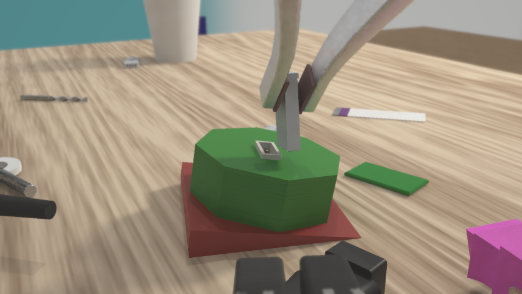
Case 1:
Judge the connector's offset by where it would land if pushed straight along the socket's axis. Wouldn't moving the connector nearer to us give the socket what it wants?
No

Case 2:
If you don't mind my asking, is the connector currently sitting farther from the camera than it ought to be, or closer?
closer

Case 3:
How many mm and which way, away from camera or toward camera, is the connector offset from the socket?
6 mm toward the camera.

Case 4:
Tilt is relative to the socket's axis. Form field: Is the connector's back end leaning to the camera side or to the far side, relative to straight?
The back end leans 6° to the far side.

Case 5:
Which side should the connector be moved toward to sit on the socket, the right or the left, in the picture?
left

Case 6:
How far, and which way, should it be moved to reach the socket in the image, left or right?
8 mm left

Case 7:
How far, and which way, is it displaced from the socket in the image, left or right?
8 mm right

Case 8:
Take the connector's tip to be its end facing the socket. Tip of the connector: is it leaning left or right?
Right.

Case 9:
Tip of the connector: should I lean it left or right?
Left.
